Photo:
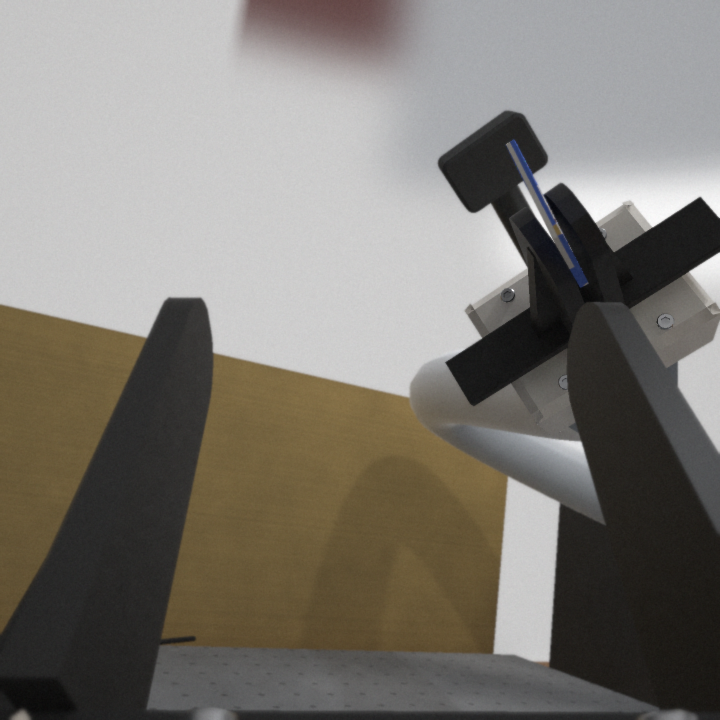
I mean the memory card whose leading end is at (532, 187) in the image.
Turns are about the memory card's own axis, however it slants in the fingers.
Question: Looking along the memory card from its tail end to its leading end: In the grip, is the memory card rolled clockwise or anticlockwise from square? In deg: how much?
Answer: 9 deg anticlockwise
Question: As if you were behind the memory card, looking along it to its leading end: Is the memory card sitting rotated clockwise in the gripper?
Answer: no
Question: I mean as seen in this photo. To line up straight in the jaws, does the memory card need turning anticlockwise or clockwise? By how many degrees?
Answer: 9 deg anticlockwise
